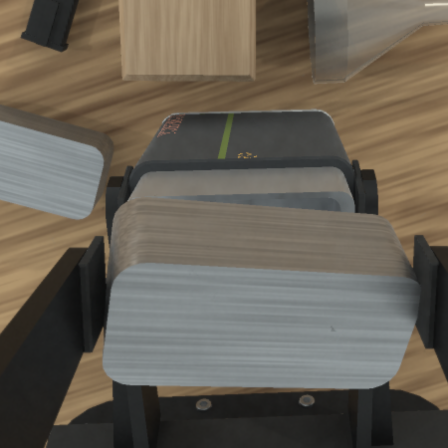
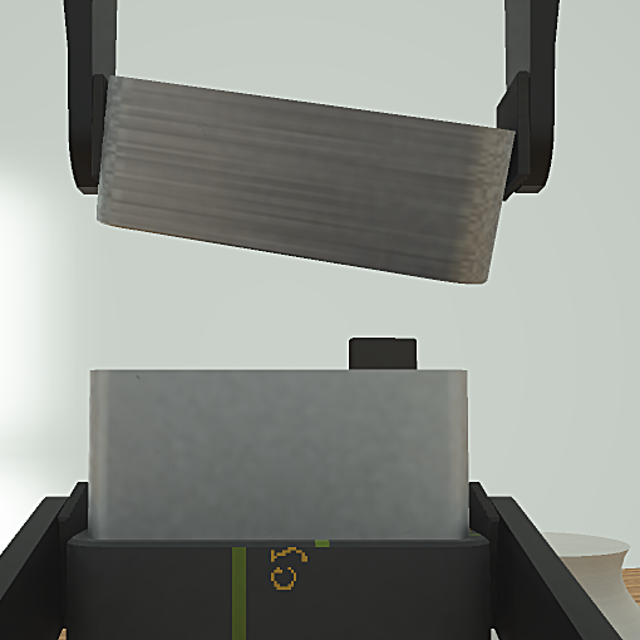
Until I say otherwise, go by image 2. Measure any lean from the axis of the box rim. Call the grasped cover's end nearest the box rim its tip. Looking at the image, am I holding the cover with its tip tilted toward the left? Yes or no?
Yes
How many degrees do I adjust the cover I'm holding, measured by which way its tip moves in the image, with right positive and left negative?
8°
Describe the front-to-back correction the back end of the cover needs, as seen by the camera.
Leaning away from the camera
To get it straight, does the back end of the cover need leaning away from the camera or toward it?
Away from the camera
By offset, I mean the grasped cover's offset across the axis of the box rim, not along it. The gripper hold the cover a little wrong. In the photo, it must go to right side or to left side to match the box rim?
Left side
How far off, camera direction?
2.7 mm too far from the camera.
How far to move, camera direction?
2.7 mm toward the camera.
